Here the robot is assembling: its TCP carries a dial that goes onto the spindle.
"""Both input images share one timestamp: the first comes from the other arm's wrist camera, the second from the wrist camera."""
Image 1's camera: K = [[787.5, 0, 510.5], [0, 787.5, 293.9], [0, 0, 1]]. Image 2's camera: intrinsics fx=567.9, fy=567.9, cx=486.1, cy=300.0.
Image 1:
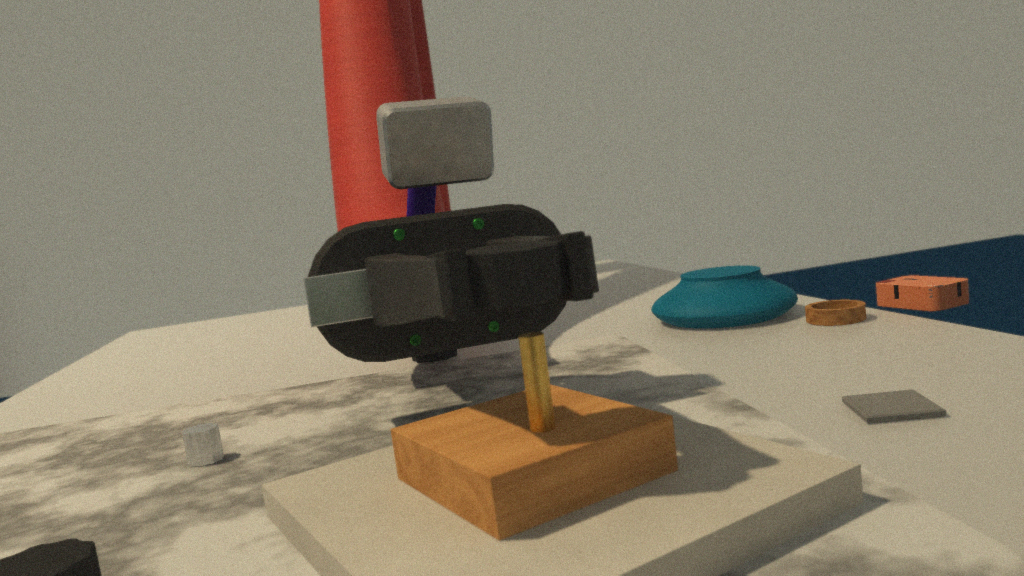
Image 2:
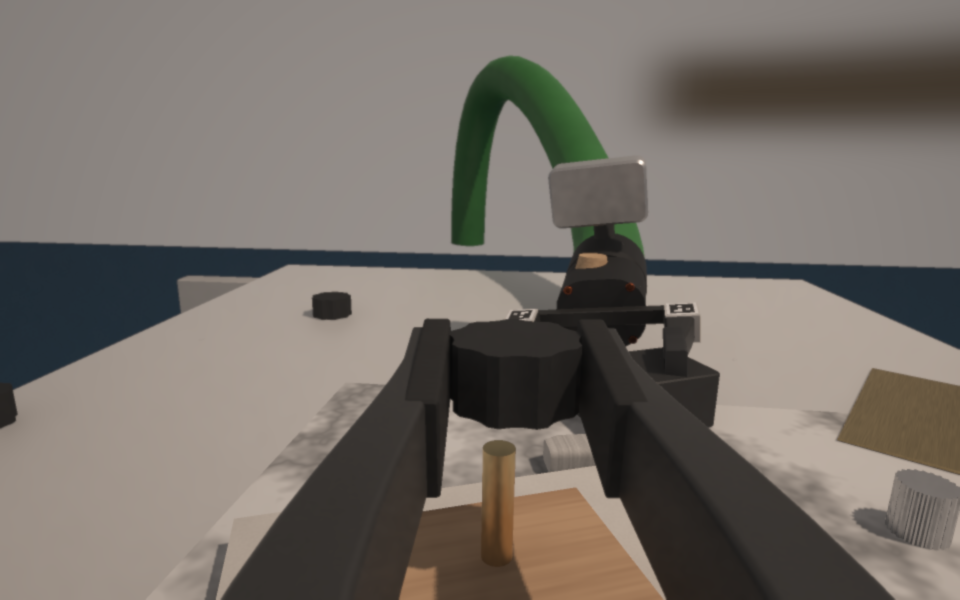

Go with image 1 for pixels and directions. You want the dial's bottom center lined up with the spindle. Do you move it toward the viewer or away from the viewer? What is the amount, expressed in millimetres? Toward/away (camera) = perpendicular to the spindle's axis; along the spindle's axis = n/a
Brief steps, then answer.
Image 1: bottom at (516, 299), spindle at (530, 334)
Image 2: bottom at (514, 401), spindle at (499, 447)
Let g be the gap along the axis, d the offset away from image 1's camera, and s the offset to the right in image 1
s ≈ -2.9 mm
In image 1 it looks 10.8 mm out along the axis: 0.98 g + 0.18 d = 10.8
In image 2 it looks 10.2 mm out along the axis: 0.88 g - 0.47 d + 0.11 s = 10.2
Solving: g = 11.3 mm, d = -1.3 mm
So: away, 1.3 mm
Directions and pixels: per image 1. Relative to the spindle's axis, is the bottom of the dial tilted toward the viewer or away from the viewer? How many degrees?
away, 1 degree
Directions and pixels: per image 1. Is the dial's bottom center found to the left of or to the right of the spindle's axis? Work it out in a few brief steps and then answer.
Bottom at (516, 299), spindle at (530, 334)
Gap along the axis ≈ 11.2 mm
Pushed straight on, it lands at (521, 336)
Its miss has a component of 9.8 px to the left
Scale that way ≈ 3.38 px/mm
Offset = 9.8 / 3.38 = 2.9 mm
So: left
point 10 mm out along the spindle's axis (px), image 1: (526, 301)
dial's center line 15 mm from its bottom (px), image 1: (510, 248)
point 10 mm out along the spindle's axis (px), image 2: (500, 407)
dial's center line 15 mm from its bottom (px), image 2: (515, 338)
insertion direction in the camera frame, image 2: [-0.02, 0.97, 0.25]
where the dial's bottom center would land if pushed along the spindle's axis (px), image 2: (512, 446)
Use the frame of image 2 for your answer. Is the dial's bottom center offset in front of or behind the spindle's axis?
behind
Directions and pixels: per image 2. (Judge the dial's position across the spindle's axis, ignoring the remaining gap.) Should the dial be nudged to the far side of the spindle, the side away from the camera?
No
